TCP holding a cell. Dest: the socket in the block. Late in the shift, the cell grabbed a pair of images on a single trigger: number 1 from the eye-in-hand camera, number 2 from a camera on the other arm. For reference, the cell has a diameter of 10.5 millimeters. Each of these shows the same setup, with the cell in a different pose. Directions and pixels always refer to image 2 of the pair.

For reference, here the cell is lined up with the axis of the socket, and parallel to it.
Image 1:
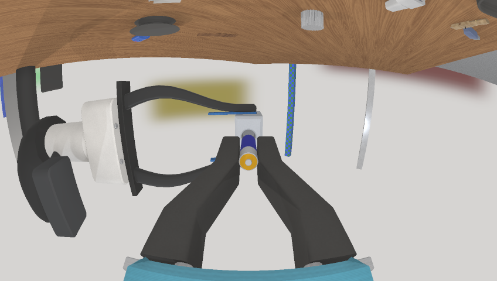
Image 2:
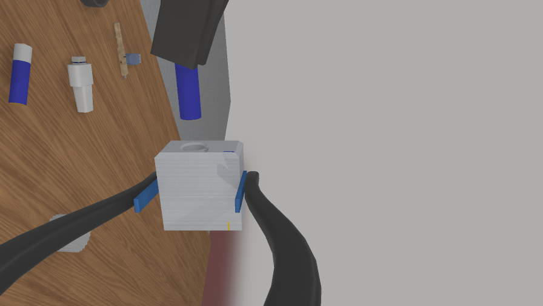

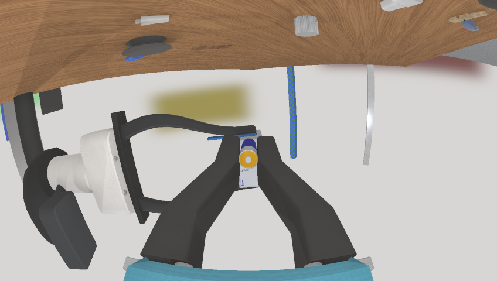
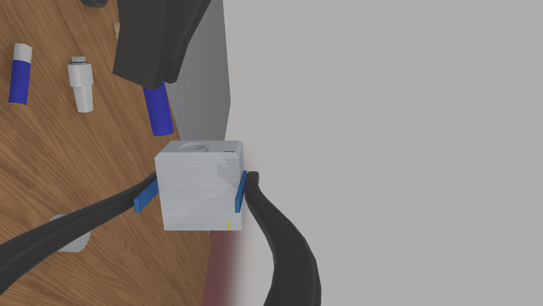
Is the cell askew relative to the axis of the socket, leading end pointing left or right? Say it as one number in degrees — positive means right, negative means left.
4
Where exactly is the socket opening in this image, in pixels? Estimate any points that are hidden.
x=193, y=146
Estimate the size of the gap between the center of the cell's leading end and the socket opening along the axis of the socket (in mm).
6.8 mm
